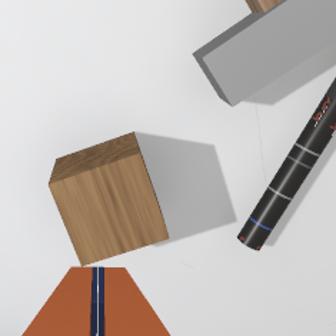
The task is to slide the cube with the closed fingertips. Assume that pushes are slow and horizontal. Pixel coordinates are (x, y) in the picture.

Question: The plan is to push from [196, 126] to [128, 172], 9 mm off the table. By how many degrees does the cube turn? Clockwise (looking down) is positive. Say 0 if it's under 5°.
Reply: 0
